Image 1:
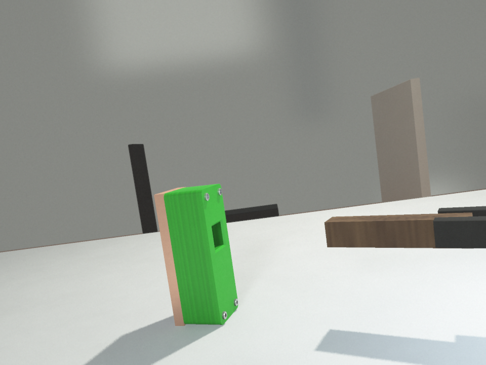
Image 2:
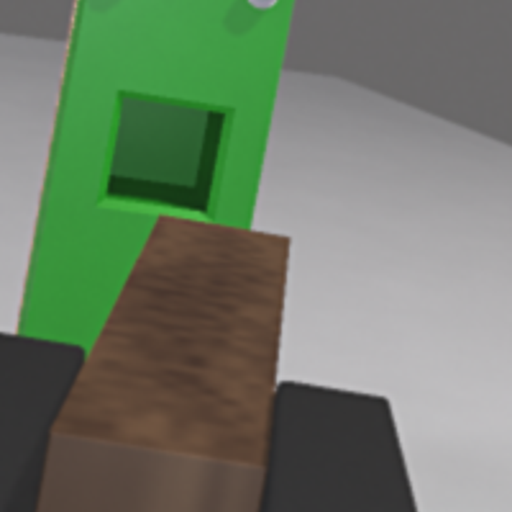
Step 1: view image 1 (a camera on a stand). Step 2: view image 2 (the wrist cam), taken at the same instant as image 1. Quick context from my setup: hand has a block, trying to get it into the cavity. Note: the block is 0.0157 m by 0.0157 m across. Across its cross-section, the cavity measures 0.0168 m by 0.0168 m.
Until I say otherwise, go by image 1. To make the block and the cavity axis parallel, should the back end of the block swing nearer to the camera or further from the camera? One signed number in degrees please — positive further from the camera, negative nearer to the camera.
+10

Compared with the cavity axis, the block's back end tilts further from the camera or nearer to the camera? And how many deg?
Nearer, 10°

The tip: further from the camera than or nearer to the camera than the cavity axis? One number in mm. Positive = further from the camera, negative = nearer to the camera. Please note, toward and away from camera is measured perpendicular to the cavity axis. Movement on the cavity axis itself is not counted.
0

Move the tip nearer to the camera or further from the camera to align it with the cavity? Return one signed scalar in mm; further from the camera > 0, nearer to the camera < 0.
0

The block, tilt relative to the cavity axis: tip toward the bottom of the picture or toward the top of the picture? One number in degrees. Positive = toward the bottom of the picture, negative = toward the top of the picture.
-3

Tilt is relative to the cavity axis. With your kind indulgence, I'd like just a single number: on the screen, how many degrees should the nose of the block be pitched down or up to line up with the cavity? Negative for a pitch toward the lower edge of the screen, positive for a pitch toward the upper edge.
-3°

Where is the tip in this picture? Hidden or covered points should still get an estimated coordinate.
(329, 231)

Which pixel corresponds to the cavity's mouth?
(219, 235)

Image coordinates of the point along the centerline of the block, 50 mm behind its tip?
(414, 230)

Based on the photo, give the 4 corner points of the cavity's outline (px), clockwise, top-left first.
(212, 226), (221, 221), (225, 244), (216, 250)

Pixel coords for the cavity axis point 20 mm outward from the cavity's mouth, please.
(246, 234)

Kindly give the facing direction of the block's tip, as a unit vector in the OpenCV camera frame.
[-0.86, 0.06, 0.51]

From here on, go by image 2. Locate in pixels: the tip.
(213, 289)

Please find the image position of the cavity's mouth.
(166, 157)

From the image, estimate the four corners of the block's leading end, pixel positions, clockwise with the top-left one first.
(159, 213), (290, 236), (266, 364), (136, 342)

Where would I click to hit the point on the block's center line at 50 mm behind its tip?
(175, 425)

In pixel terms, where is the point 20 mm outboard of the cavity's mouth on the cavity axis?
(176, 181)

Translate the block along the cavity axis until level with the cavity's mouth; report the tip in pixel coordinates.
(163, 167)

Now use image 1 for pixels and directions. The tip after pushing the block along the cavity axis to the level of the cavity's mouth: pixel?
(219, 238)

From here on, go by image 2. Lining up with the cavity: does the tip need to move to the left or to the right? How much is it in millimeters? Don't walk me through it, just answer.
0 mm

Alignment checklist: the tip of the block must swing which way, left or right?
left

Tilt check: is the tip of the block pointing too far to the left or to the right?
right

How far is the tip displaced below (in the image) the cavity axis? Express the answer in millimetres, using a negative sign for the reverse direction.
+2

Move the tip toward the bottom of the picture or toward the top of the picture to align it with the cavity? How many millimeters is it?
Up, 2 mm
